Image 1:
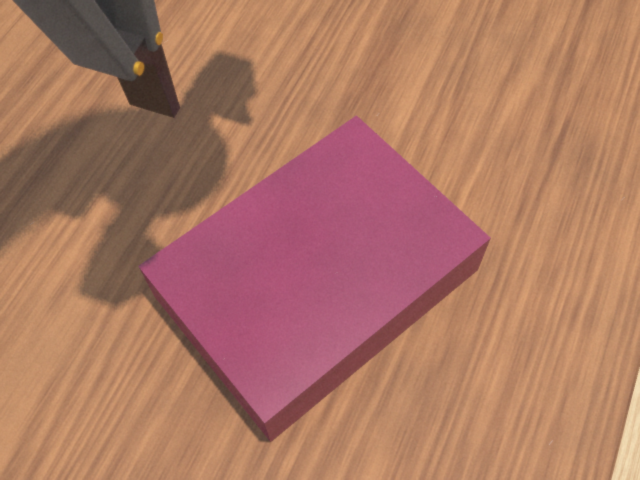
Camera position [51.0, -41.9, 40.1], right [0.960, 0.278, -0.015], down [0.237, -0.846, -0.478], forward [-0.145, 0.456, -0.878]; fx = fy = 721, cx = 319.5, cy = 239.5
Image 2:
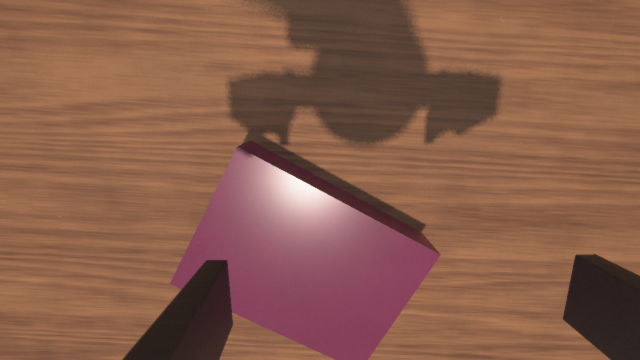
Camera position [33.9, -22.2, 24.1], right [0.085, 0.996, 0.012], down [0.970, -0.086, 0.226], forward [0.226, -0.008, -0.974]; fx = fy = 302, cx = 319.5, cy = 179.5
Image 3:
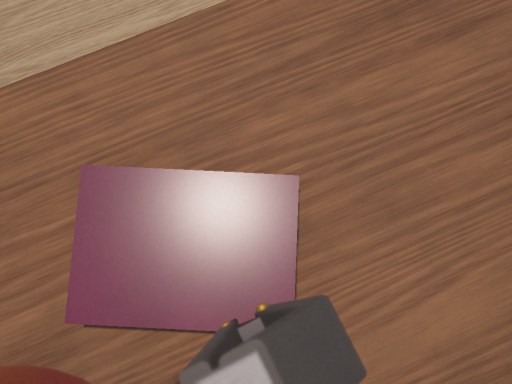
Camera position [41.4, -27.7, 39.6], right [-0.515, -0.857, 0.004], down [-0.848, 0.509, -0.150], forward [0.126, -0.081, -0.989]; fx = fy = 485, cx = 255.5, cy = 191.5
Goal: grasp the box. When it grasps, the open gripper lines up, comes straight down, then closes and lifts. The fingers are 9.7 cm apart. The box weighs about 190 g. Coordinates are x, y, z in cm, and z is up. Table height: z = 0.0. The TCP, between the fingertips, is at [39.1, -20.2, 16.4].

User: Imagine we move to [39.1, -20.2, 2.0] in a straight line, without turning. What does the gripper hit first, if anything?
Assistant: The box
